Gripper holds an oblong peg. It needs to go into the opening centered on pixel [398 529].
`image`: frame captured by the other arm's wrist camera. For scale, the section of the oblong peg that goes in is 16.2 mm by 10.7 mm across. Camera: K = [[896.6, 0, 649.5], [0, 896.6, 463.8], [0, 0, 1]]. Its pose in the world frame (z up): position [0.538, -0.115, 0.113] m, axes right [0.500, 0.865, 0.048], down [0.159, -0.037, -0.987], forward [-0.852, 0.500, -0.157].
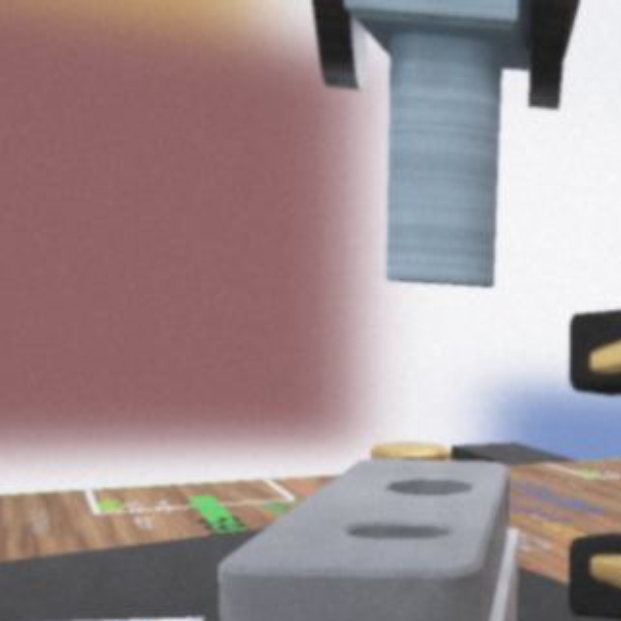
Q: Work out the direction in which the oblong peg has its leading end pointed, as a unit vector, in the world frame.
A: [-0.01, -0.01, -1.00]
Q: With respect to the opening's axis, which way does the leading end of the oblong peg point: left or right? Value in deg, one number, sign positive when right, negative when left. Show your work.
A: Leading end at (441, 284)
30 mm back along its center line: (446, 75)
If it were straight, that would be at (443, 75)
The difference has a component of 3.2 px right
At about 7.06 px/mm, that's 3.2 / 7.06 = 0.5 mm
Its tail end leans asin(0.5 / 30) = 1° that way, so its leading end points left
So: -1
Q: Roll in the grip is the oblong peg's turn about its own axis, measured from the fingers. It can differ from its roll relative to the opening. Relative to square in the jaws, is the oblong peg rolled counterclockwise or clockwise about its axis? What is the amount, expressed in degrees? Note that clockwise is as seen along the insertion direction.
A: clockwise, 7°
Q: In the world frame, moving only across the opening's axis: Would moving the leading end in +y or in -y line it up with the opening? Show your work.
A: Move right ≈ -6.3 mm, along [0.27, 0.96, 0.00]
Move away from the camera ≈ 16.7 mm, along [-0.96, 0.27, 0.00]
y: -6.3 × 0.96 + 16.7 × 0.27 = -1.5 mm
So: -y
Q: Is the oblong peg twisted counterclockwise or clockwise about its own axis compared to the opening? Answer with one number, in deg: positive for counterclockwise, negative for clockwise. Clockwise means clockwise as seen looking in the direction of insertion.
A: -4
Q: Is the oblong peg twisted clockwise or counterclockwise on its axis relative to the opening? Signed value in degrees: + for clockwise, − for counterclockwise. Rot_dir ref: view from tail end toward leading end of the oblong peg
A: +4
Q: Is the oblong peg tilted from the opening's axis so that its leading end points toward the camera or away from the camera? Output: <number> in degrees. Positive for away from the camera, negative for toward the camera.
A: +1
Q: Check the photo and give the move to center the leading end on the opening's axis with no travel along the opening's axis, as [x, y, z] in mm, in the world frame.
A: [-17.8, -1.6, 0.0]
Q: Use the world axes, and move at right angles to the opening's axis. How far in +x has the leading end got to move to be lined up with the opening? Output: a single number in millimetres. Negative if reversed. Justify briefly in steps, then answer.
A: Move right ≈ -6.3 mm, along [0.27, 0.96, 0.00]
Move away from the camera ≈ 16.7 mm, along [-0.96, 0.27, 0.00]
x: -6.3 × 0.27 + 16.7 × -0.96 = -17.7 mm
So: -17.7
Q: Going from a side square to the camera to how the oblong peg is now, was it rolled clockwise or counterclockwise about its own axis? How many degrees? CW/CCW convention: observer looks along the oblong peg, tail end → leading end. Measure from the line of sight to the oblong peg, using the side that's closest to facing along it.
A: clockwise, 11°
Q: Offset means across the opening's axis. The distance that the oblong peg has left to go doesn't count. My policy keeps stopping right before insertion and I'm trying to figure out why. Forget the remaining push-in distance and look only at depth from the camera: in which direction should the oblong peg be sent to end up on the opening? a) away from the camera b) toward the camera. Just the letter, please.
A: a
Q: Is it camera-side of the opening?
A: Yes.
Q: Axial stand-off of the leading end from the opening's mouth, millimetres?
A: 41.9 mm
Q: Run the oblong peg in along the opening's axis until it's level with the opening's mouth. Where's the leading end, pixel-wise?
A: (438, 553)
